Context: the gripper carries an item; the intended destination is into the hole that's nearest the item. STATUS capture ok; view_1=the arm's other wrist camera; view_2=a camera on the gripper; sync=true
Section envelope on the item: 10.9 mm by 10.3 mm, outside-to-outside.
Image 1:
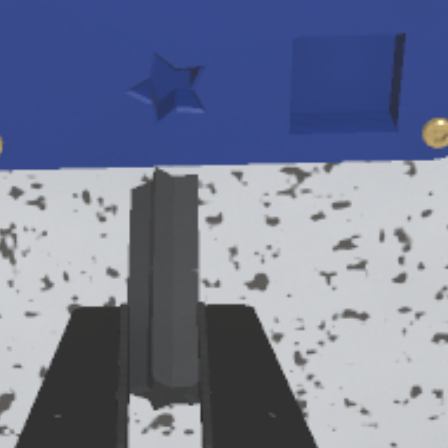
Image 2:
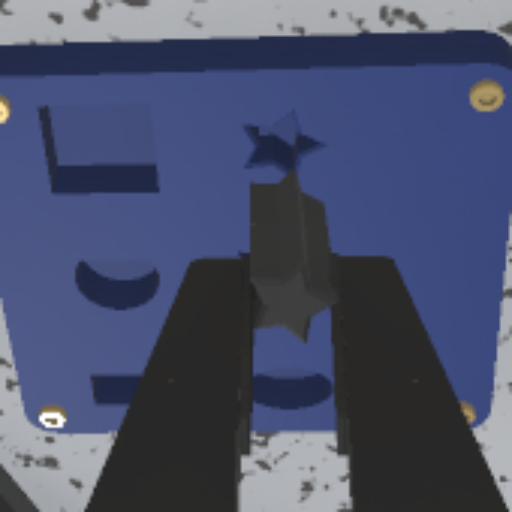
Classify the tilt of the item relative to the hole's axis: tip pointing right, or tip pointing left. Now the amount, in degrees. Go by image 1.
Right, 1 deg
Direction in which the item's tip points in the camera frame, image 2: [0.06, -0.29, 0.95]
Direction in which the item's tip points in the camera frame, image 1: [0.06, -0.79, 0.60]

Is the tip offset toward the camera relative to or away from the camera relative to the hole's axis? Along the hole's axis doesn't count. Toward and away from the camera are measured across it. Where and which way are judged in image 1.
Away

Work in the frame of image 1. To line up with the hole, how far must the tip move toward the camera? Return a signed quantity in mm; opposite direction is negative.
5.8
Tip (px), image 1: [168, 185]
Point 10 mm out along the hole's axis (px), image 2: [281, 185]
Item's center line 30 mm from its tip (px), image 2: [288, 283]
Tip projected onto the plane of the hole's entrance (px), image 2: [283, 116]
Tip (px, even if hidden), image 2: [283, 202]

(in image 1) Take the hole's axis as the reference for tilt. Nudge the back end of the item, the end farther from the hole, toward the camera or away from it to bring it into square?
Toward the camera

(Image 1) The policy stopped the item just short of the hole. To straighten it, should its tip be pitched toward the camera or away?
Its tip should be pitched away from the camera.
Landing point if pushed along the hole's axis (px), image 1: [166, 121]
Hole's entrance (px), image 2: [280, 145]
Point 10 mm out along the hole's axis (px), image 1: [169, 118]
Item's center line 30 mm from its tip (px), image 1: [166, 353]
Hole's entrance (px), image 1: [169, 90]

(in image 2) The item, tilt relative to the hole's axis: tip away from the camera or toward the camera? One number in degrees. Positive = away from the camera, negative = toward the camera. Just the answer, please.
20
